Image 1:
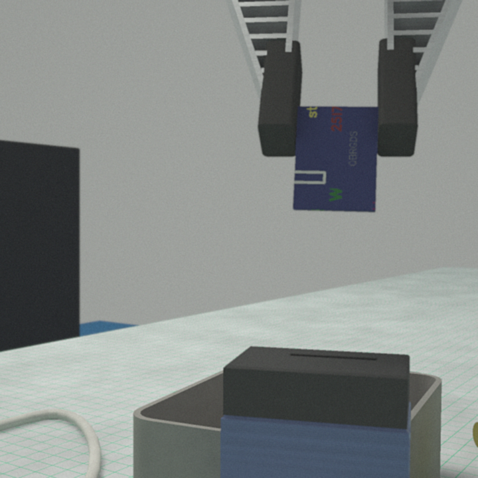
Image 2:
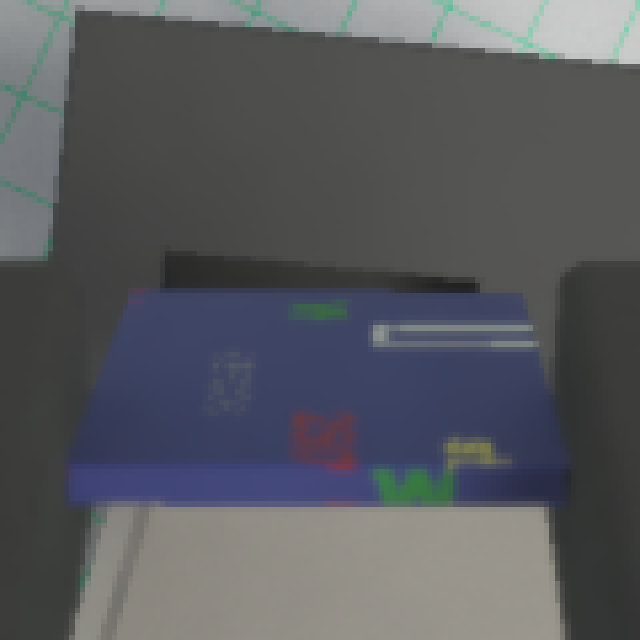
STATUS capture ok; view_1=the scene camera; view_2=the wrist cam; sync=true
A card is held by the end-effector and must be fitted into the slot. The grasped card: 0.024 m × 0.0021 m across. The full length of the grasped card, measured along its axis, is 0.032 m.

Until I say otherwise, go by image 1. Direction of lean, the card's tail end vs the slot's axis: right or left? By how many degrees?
right, 2°
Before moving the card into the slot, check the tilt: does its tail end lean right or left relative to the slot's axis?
right
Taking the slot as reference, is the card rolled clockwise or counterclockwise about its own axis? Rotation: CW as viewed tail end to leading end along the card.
counterclockwise
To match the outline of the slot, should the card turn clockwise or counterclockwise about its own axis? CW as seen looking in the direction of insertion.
clockwise
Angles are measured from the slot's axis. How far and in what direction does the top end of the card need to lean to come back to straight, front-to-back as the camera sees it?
14° toward the camera
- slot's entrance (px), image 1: (332, 356)
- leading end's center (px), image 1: (333, 210)
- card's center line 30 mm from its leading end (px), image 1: (337, 113)
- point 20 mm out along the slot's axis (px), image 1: (333, 289)
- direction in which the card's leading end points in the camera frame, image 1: [-0.06, 0.98, -0.19]
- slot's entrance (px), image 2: (319, 288)
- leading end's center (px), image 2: (327, 307)
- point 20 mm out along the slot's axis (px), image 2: (321, 295)
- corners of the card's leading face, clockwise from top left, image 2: (131, 289), (522, 292), (521, 324), (132, 322)
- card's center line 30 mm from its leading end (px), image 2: (319, 472)
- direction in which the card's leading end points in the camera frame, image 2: [-0.02, -0.18, 0.98]
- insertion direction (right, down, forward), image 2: [-0.04, 0.06, 1.00]
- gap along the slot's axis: 43.0 mm
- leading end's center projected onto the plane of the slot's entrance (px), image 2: (322, 289)
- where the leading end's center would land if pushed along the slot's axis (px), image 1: (332, 356)
